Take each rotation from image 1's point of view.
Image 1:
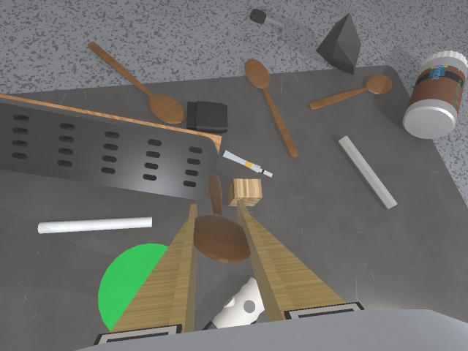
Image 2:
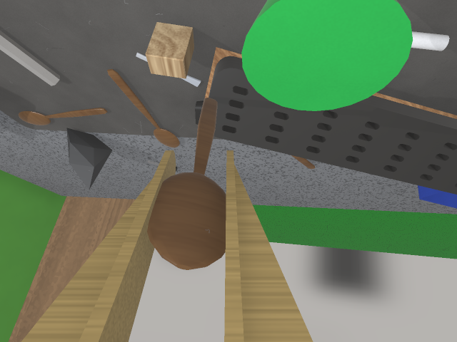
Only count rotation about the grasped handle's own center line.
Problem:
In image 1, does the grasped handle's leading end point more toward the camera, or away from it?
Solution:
Away

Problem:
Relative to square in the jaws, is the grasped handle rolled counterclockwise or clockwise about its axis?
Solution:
Clockwise
